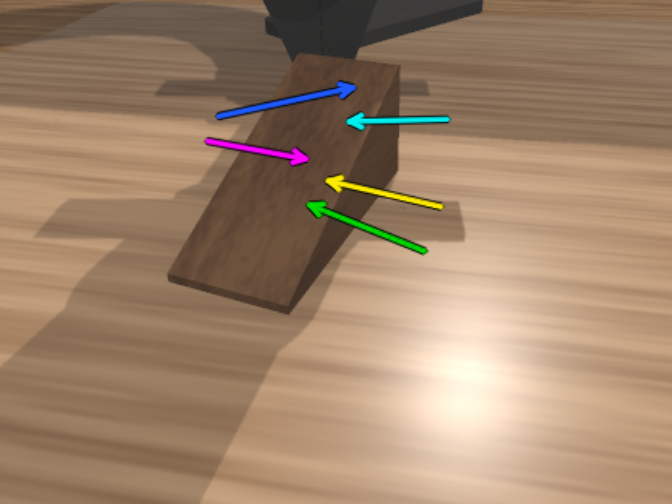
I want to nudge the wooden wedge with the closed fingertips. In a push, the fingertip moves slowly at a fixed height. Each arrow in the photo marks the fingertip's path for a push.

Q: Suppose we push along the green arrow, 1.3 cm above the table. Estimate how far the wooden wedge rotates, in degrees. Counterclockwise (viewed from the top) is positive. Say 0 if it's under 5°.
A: -16
